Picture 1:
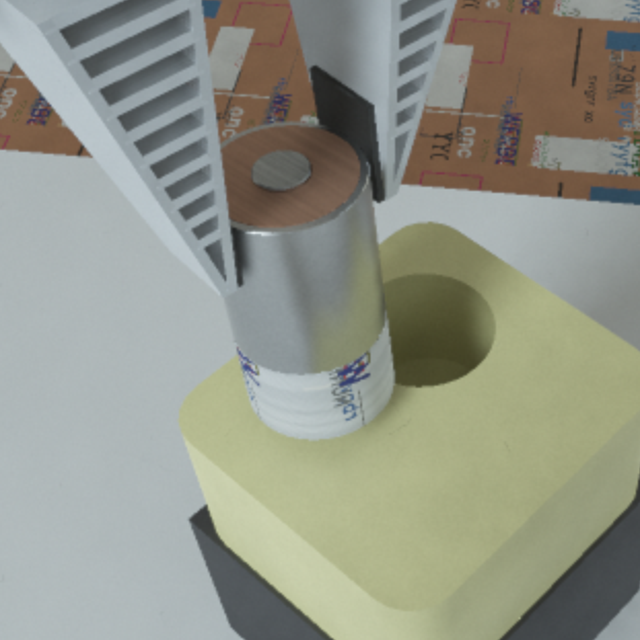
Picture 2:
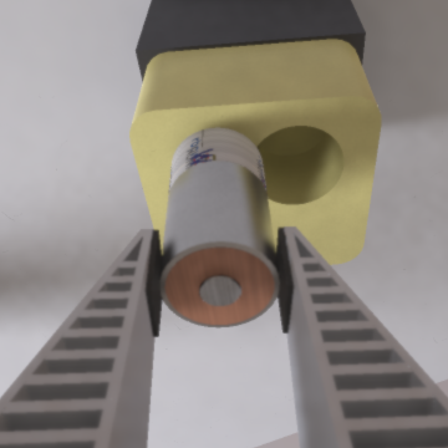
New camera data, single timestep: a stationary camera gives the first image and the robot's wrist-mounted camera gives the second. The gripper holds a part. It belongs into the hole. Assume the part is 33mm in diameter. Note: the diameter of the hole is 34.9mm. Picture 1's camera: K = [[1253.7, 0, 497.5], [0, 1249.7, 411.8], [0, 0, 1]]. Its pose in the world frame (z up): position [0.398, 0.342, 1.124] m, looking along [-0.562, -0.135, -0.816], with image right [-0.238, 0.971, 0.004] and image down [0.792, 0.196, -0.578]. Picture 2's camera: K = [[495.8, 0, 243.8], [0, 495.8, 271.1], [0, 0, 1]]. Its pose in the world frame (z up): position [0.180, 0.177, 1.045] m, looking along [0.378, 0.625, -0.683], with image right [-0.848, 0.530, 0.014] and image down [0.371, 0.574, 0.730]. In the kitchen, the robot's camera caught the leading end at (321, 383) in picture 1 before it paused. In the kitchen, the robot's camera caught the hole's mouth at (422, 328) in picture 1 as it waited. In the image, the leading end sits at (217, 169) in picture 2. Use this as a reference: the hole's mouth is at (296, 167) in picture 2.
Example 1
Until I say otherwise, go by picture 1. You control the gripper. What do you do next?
Tilt the part's rear end 4.3° toward the viewer, pivoting on its leading end. Shift the part 24.8 mm to the right and 15.3 mm away from the viewer. Then guide it straight in.
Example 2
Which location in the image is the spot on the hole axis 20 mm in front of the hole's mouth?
(418, 272)
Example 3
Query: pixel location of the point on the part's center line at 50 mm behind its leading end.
(290, 217)
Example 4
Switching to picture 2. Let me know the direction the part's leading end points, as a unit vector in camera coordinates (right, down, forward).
[-0.05, -0.68, 0.73]
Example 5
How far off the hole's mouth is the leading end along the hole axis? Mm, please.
3.2 mm
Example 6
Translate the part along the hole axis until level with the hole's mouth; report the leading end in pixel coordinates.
(217, 164)
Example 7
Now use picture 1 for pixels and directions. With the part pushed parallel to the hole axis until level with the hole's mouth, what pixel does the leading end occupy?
(323, 392)
